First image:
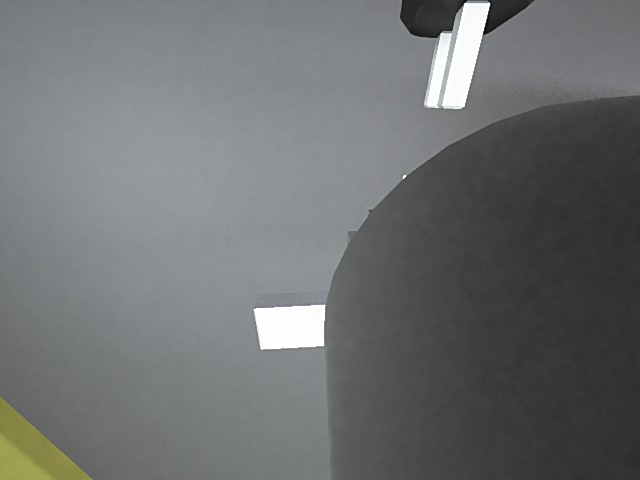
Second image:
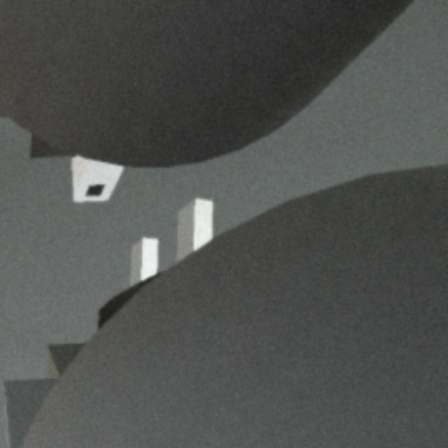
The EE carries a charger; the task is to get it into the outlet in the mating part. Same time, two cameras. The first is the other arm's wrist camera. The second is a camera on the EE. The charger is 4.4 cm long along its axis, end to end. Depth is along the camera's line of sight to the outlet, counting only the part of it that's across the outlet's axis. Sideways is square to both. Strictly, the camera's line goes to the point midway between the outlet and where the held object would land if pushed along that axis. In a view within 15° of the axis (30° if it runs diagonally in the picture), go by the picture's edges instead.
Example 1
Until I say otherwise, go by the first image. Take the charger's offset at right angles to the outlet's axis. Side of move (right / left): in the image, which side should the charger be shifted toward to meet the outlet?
Right
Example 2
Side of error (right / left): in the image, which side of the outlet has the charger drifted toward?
Left
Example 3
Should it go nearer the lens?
No
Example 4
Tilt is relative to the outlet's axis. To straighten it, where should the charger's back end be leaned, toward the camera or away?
It should be leaned toward the camera.
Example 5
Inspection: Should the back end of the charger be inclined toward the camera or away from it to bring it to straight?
The back end should be inclined 2° toward the camera.
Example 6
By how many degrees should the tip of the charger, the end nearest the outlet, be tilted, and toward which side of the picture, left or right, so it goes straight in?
5° to the right
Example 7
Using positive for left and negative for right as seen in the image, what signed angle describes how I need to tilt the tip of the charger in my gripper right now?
-5°
